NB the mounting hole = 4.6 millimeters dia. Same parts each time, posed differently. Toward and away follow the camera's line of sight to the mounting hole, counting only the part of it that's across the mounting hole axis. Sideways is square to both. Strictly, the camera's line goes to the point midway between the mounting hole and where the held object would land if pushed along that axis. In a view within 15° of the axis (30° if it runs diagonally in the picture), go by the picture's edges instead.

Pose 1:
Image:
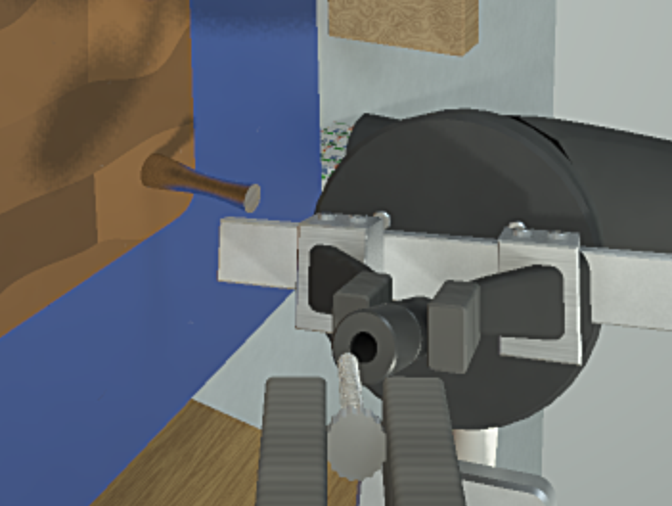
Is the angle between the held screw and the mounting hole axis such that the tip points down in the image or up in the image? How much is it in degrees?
up, 17°
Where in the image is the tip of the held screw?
(347, 363)

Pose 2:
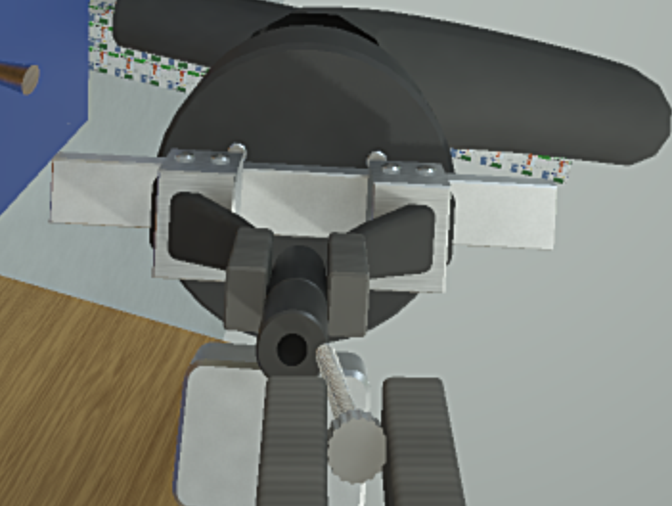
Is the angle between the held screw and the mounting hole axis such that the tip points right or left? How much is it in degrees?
left, 7°
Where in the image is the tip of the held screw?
(325, 353)

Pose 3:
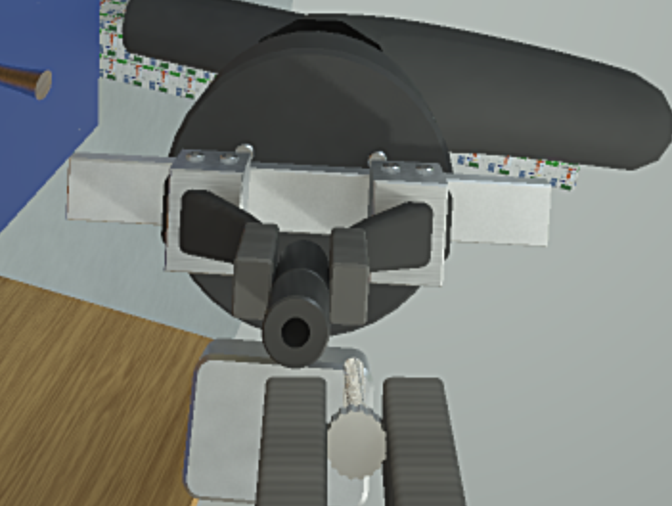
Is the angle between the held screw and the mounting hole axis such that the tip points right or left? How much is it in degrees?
right, 1°
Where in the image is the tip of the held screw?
(353, 367)
